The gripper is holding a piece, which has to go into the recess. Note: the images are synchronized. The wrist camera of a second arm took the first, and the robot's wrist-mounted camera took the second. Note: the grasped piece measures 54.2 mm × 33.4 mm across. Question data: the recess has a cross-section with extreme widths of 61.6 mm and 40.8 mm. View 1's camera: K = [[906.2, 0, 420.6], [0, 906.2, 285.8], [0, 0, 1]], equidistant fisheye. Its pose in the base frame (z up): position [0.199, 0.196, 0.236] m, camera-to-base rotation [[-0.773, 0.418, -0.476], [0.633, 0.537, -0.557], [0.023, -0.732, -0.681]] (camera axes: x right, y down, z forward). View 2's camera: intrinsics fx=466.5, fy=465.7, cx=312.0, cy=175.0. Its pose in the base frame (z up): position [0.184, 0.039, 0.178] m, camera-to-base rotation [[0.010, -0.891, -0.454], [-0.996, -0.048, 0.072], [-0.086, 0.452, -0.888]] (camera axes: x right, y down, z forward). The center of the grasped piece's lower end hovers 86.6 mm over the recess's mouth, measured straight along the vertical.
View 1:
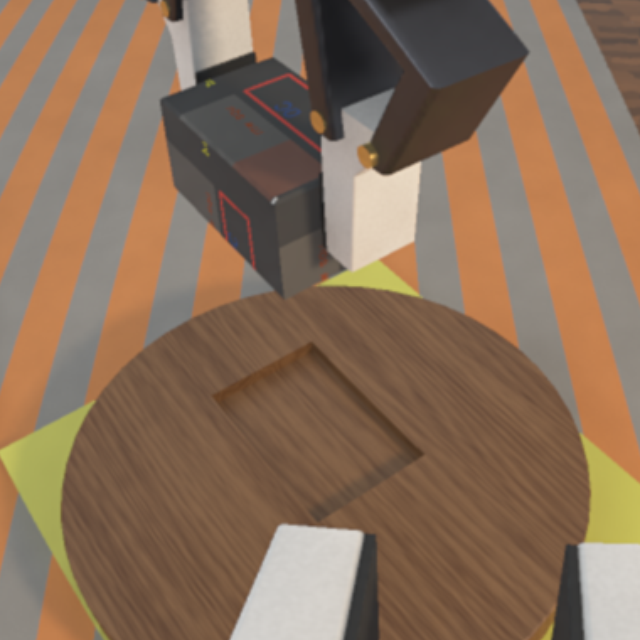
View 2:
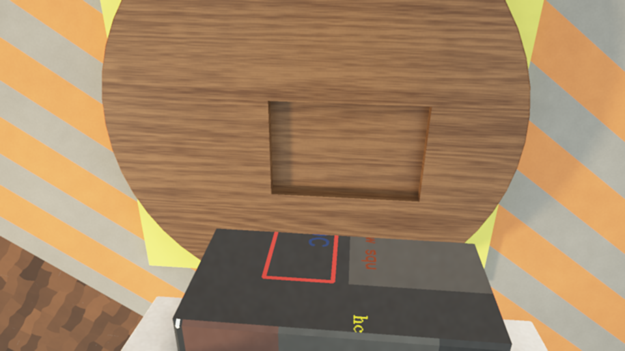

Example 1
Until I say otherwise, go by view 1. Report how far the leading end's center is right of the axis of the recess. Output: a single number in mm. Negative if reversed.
-3.1

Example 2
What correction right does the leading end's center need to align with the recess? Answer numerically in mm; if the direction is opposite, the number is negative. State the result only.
3.1

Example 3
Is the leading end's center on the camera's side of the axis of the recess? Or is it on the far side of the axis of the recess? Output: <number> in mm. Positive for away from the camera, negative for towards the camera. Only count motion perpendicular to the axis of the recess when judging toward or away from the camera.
-1.5

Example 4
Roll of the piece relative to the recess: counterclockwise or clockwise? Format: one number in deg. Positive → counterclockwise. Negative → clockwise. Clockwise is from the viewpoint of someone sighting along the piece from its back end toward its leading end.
0.0

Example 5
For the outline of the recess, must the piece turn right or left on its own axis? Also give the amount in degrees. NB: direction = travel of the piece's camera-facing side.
0.0°

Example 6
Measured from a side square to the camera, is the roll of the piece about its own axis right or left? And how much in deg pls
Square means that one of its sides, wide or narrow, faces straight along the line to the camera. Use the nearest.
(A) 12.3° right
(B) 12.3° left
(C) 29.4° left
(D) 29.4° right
D

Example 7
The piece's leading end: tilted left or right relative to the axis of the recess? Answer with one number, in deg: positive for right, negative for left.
-0.3
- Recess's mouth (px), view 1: (314, 424)
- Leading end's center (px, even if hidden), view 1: (281, 214)
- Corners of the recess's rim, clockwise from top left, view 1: (211, 395), (311, 341), (425, 454), (317, 522)
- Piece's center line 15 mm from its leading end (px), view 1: (277, 165)
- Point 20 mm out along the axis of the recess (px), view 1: (309, 383)
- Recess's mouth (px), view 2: (346, 153)
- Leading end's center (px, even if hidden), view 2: (340, 294)
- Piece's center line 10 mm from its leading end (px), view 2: (338, 327)
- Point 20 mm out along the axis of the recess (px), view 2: (345, 176)
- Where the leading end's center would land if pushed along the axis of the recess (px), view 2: (347, 145)
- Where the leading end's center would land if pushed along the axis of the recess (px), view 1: (305, 429)
